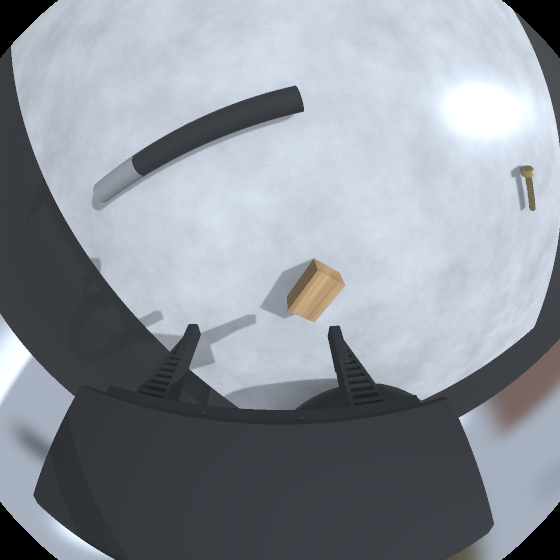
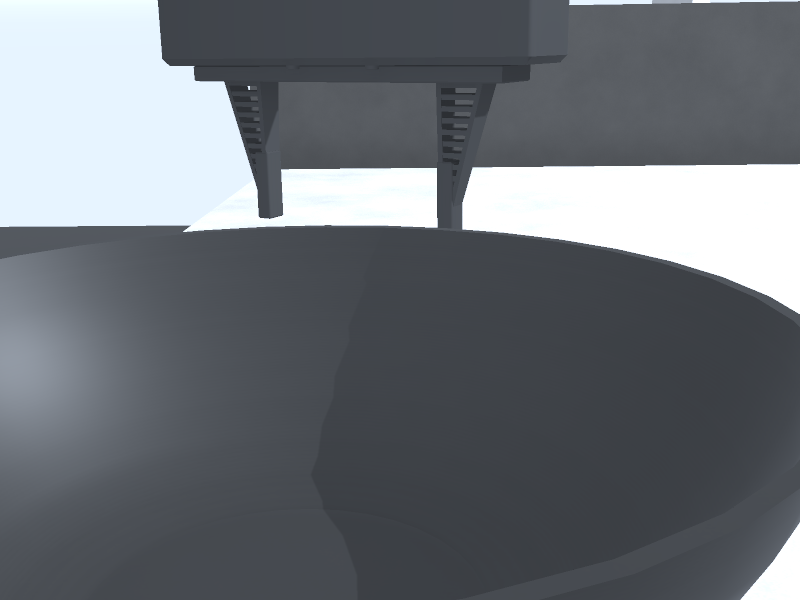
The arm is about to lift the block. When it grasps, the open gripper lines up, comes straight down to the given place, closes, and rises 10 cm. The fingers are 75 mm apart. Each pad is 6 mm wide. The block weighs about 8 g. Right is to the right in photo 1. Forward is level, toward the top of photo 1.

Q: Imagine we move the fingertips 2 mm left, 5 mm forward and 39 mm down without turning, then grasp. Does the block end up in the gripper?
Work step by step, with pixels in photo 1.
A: Open fingertips: (212, 286) and (317, 287)
Their height above the table: 4 mm
Way in: a finger hits the block at (320, 303).
Answer: No

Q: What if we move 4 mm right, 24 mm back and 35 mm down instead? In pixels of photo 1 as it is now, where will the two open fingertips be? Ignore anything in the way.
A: (224, 322) and (321, 322)

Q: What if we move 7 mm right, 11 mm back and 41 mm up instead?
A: (198, 400) and (350, 402)
